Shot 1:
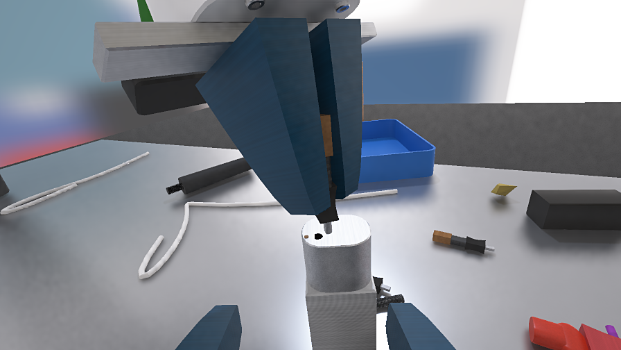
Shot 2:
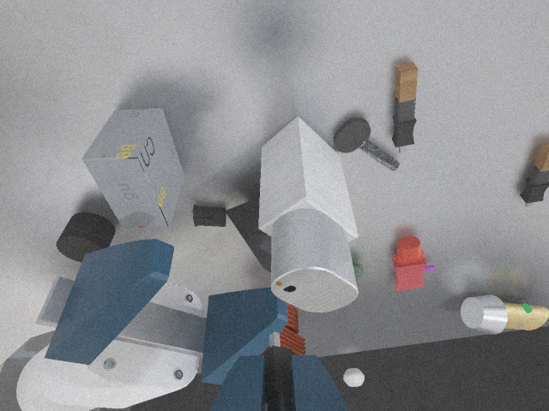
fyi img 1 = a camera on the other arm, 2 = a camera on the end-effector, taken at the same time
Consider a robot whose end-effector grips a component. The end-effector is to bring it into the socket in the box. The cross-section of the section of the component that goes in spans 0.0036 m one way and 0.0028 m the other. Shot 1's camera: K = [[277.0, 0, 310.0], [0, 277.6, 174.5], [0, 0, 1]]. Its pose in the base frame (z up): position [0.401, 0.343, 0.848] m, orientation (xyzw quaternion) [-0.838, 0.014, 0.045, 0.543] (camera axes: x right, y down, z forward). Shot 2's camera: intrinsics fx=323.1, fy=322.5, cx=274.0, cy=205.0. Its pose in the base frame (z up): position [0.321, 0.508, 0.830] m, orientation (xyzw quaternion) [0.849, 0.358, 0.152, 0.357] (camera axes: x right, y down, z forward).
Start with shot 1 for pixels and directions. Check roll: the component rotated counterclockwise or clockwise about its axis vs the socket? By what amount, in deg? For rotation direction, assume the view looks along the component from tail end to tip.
Hard to tell from this view: probably between 6 degrees clockwise and 22 degrees counterclockwise. A closer look or another angle would help.
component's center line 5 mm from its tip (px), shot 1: (326, 220)
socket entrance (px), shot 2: (289, 288)
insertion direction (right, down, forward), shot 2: [0.00, -0.72, 0.70]
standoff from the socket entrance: 11 mm
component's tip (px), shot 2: (274, 334)
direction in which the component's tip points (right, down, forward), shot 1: [0.09, 0.95, 0.31]
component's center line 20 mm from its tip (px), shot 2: (279, 399)
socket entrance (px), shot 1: (317, 236)
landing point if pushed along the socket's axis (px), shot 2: (274, 305)
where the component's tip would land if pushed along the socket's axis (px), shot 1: (329, 253)
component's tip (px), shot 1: (327, 232)
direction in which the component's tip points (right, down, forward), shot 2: [-0.07, -0.66, 0.75]
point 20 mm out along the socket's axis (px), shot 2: (291, 349)
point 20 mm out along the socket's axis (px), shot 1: (313, 196)
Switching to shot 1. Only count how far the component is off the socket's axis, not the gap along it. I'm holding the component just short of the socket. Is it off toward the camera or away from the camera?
It's off toward the camera.
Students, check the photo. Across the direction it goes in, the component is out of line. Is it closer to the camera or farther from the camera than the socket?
Closer
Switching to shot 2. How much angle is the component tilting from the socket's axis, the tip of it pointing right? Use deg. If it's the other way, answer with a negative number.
-4
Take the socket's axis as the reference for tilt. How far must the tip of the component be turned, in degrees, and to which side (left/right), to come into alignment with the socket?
4 degrees, right
